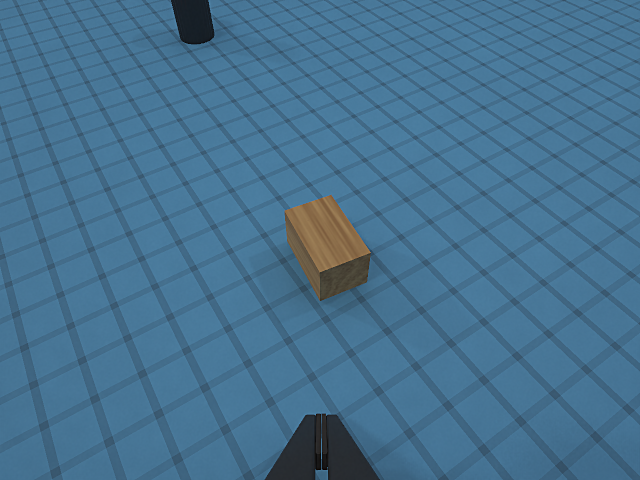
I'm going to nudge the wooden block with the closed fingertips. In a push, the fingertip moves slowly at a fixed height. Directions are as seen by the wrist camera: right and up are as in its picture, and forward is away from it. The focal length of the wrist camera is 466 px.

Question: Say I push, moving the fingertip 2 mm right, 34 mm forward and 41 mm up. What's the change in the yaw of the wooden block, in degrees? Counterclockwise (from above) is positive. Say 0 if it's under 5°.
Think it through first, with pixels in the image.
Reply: The push goes from [321, 420] to [325, 278].
In the image, it goes mostly up.
The center of mass is at [325, 246].
The push's line passes through the center of mass.
Pushing up, through the center of mass, slides it with almost no turn.
Answer: 0

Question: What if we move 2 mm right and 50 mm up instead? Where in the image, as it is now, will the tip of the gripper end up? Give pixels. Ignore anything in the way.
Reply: [328, 259]

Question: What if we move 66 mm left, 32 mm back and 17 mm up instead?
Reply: [49, 399]

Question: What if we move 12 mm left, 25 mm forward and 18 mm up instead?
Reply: [288, 343]
